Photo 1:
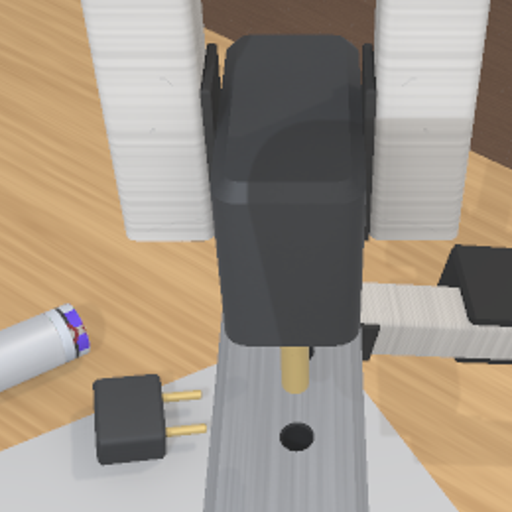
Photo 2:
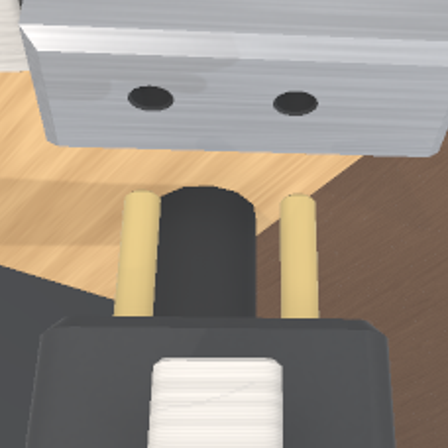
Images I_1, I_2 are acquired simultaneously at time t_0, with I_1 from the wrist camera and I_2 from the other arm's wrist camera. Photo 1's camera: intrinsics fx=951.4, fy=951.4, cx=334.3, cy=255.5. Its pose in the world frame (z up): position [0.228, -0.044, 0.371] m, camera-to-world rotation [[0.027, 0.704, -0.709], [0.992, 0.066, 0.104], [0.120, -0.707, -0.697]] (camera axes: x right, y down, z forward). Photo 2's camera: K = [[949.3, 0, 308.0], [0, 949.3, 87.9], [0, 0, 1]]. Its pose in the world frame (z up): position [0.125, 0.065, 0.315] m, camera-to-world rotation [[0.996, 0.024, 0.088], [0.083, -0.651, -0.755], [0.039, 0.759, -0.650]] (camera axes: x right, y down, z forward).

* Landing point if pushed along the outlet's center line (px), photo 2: (223, 101)
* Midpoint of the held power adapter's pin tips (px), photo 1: (296, 339)
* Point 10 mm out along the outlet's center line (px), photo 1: (296, 356)
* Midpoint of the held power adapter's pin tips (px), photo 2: (220, 198)
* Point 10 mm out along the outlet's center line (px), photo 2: (221, 167)
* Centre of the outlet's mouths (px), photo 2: (223, 101)
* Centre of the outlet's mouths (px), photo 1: (297, 392)
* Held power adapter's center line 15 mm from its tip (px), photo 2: (217, 314)
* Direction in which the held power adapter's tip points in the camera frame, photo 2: [-0.03, -0.82, 0.56]

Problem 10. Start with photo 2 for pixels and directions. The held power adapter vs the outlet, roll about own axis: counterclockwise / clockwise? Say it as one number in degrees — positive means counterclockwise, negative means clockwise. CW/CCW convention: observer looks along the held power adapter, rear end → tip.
0
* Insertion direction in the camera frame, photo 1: [-0.01, 0.71, 0.70]
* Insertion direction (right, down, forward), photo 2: [-0.03, -0.82, 0.56]
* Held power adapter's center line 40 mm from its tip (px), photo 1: (291, 151)
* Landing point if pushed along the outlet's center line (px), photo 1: (297, 392)

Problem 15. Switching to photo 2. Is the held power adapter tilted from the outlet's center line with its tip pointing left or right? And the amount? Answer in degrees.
0°
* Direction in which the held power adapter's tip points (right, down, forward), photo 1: [-0.01, 0.71, 0.70]

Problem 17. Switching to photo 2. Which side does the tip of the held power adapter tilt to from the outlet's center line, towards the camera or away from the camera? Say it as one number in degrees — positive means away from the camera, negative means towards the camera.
0

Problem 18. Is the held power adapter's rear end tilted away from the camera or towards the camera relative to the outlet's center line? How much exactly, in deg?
0°
